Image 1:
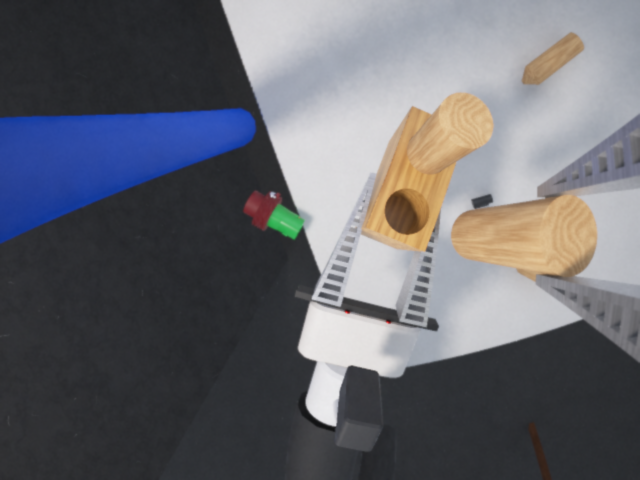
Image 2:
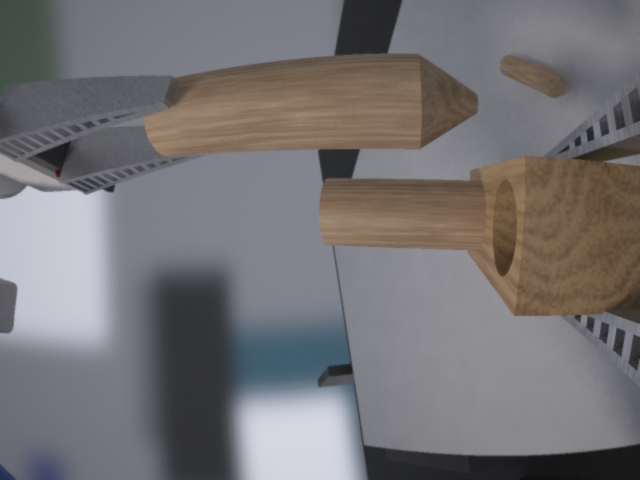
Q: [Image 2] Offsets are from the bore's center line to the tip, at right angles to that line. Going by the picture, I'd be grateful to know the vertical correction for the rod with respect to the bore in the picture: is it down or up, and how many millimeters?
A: Down, 38.8 mm
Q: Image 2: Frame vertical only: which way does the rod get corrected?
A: Toward the bottom
